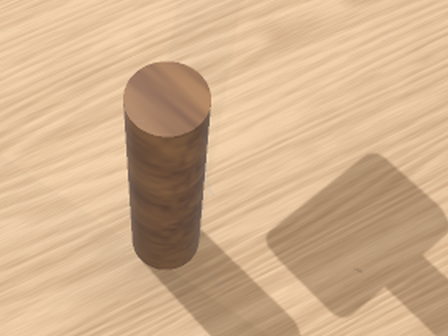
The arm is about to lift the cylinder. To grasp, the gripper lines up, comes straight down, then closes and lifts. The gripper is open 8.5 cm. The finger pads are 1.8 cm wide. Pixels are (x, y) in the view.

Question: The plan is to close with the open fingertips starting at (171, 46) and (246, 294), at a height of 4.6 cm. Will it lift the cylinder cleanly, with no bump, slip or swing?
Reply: Yes.
